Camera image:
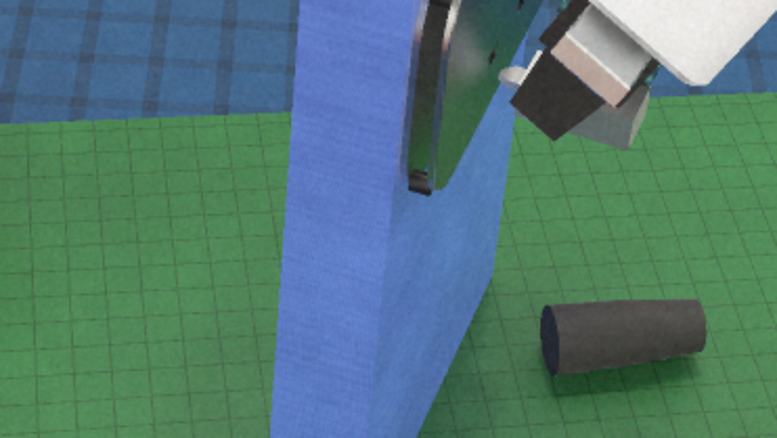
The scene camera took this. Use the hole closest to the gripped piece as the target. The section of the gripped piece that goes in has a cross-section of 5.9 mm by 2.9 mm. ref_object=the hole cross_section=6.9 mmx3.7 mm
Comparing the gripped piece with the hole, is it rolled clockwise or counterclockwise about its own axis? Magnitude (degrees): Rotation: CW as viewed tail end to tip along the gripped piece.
Hard to tell from this view: somewhere between 8 degrees clockwise and 31 degrees counterclockwise. A closer look or another angle would help.
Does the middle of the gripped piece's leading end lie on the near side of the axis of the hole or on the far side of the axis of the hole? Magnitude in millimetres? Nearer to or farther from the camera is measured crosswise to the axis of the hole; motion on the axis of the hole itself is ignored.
Hard to tell from this view: somewhere between 5.0 mm to the near side and 7.0 mm to the far side. I'd look again from closer, or from another side.
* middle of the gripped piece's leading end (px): (499, 74)
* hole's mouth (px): (492, 56)
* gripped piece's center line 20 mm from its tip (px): (581, 100)
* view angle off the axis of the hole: 80 degrees
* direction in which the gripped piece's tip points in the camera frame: [-0.94, -0.28, 0.19]
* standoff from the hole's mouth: 2.3 mm
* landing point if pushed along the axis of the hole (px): (490, 71)
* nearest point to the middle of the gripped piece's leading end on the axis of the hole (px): (502, 58)
